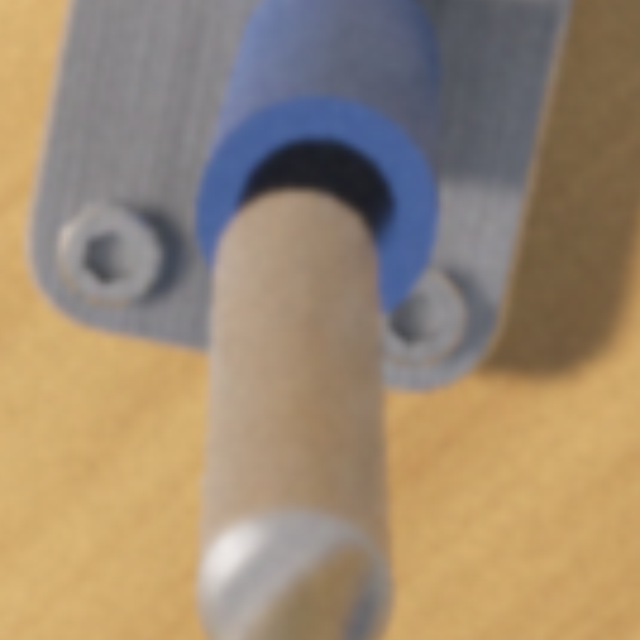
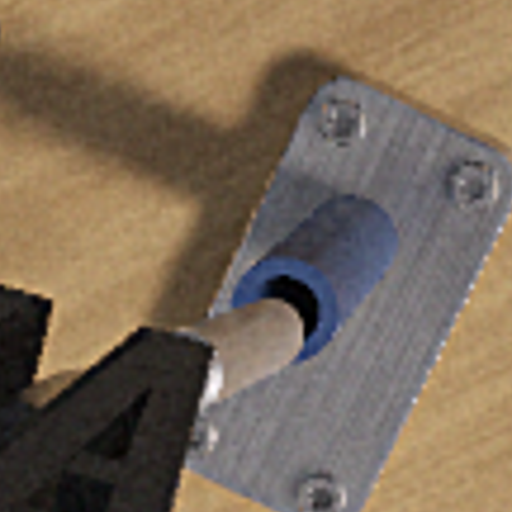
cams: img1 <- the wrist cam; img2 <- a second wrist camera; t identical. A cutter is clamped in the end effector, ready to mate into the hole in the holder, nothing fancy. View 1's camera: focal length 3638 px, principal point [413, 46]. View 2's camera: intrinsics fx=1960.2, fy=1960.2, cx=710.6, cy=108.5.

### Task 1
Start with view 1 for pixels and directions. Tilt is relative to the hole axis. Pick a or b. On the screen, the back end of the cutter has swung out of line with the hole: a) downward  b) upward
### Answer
a
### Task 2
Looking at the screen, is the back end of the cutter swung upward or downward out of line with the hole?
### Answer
downward
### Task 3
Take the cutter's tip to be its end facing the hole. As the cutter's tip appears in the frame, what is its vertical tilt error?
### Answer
Tip tilted up
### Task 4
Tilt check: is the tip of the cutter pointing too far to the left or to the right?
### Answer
left
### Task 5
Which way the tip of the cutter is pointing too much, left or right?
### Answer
It points too much to the left.
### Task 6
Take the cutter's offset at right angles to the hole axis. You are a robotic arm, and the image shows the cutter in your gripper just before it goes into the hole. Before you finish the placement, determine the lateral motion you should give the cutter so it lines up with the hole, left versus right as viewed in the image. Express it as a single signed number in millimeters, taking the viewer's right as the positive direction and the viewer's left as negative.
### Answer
+1 mm
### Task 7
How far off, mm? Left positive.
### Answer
1 mm
